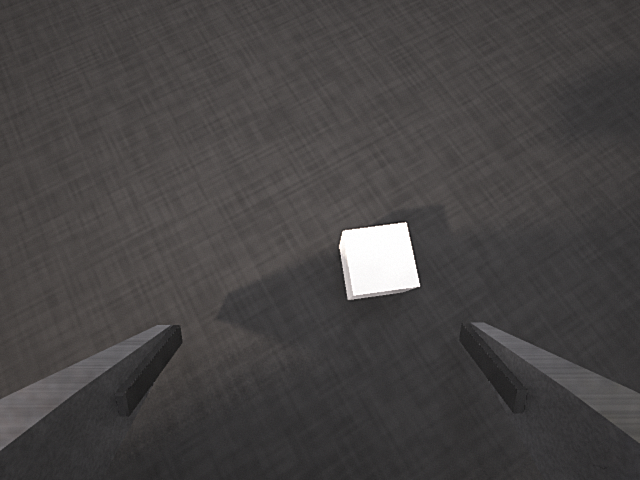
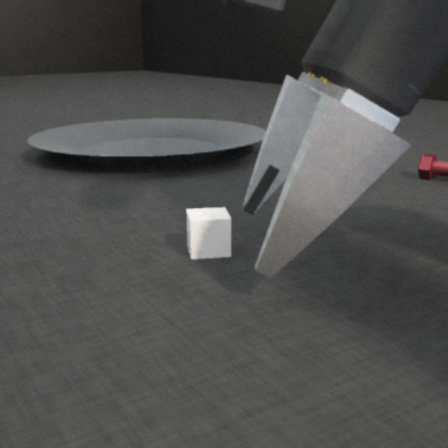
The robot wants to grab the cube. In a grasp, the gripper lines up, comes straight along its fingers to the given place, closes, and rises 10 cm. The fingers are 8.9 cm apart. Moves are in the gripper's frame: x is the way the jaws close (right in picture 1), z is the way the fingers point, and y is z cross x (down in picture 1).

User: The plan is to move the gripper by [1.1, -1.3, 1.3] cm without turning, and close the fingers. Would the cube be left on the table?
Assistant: No.
